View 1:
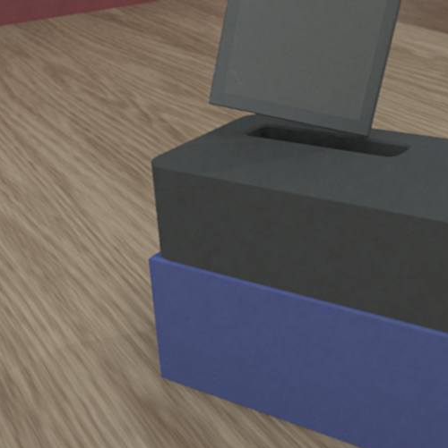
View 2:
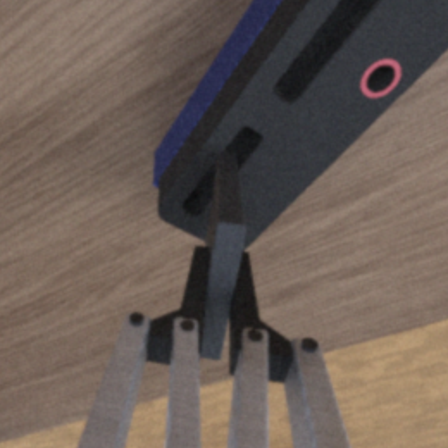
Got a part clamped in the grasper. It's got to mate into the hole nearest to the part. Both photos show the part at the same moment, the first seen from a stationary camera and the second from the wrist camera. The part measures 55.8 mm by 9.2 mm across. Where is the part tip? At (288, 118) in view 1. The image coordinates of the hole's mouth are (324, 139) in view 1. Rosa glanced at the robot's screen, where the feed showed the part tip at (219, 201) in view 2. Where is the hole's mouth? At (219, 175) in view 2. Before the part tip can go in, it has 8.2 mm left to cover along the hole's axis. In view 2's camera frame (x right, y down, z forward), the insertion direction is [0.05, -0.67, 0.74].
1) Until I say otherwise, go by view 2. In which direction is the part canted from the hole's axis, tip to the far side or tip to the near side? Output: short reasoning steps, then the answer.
Tip at (219, 201)
50 mm back along its center line: (219, 238)
If it were straight, that would be at (229, 261)
The difference has a component of 21.5 px to the near side
At about 1.63 px/mm, that's 21.5 / 1.63 = 13.2 mm
Its rear end leans asin(13.2 / 50) = 15° that way, so its tip points to the far side
So: far side

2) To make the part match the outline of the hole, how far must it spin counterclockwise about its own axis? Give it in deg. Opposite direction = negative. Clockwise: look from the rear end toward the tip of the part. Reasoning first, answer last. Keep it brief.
Across its tip, its midline runs from (212, 201) to (227, 202)
Matched to the hole, that would run from (213, 197) to (225, 205)
So it's rolled about 28° counterclockwise
So: -28

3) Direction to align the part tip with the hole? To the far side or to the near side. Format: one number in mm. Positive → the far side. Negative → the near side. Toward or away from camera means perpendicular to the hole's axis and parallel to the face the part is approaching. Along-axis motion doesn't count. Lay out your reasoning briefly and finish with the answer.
View 2: tip at (219, 201), hole at (219, 175)
View 1: tip at (288, 118), hole at (324, 139)
Let g be the gap along the axis, d the offset away from view 2's camera, and s the offset to the right in view 2
s ≈ -2.3 mm
In view 2 it looks 14.2 mm out along the axis: 0.51 g + 0.86 d + 0.01 s = 14.2
In view 1 it looks 7.7 mm out along the axis: 0.95 g - 0.07 d - 0.3 s = 7.7
Solving: g = 8.2 mm, d = 11.7 mm
So: -11.7

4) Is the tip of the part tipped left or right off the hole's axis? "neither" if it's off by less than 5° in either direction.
neither

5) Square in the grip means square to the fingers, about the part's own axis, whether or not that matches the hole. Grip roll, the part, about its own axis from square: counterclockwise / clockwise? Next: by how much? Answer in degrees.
0°
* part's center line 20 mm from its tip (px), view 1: (300, 60)
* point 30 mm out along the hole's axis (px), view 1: (321, 53)
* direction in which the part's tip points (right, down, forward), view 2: [0.17, -0.47, 0.87]
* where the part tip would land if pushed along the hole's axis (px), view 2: (218, 193)
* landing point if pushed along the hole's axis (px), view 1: (289, 141)

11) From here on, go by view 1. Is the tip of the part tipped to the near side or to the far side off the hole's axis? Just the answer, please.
near side

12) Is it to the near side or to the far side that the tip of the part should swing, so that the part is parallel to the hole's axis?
far side

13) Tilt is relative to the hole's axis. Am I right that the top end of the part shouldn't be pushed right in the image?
Yes
